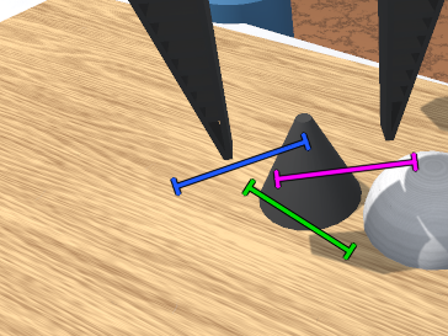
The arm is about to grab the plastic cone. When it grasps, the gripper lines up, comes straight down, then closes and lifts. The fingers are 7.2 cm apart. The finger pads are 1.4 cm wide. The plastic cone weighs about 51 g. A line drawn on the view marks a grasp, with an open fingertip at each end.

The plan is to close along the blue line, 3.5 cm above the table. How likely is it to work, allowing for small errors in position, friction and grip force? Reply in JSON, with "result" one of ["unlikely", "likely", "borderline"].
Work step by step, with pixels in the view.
Open fingertips: (175, 186) and (305, 141)
Way in: a finger hits the plastic cone at (310, 119).
Answer: {"result": "unlikely"}
